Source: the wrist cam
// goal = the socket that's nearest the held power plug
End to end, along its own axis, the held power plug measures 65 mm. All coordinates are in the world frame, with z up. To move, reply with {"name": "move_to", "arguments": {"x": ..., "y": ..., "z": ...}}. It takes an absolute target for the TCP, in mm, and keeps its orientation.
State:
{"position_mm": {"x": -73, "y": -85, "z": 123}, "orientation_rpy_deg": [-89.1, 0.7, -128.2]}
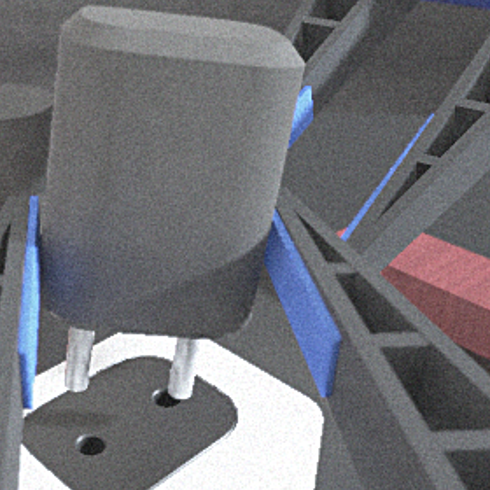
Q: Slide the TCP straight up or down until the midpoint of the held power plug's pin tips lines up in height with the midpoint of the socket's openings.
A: {"name": "move_to", "arguments": {"x": -73, "y": -85, "z": 115}}
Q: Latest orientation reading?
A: [-89.1, 0.7, -128.2]
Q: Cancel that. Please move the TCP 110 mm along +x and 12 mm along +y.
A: {"name": "move_to", "arguments": {"x": 37, "y": -73, "z": 123}}
